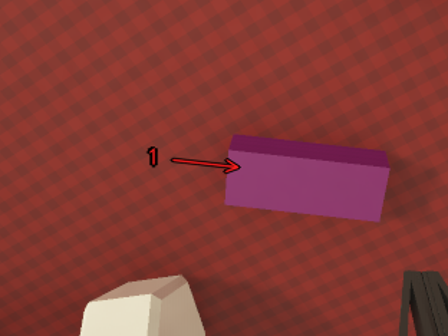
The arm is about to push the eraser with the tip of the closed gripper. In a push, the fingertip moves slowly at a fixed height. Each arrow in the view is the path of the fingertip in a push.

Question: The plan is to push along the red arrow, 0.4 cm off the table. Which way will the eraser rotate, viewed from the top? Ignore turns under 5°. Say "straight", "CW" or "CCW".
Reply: straight
